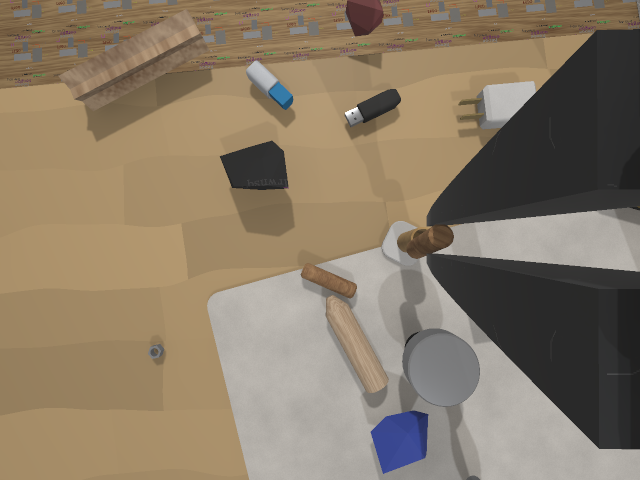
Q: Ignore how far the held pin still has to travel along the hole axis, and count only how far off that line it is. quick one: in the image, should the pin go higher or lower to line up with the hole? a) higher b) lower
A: a
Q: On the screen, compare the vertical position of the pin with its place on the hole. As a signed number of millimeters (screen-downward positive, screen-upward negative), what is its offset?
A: +6.1 mm
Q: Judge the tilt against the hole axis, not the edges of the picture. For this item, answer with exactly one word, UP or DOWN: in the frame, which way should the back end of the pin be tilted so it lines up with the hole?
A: DOWN
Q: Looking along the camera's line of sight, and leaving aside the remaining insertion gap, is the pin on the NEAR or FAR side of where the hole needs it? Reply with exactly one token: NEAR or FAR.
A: NEAR
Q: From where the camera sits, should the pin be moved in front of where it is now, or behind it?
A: behind
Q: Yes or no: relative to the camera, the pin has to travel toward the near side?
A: No
